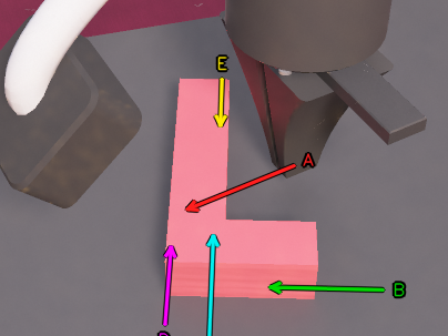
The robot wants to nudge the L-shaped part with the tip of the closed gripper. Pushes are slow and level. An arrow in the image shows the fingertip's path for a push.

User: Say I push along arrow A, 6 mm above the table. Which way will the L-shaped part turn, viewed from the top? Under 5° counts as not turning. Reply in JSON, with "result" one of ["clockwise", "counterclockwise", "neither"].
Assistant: {"result": "counterclockwise"}
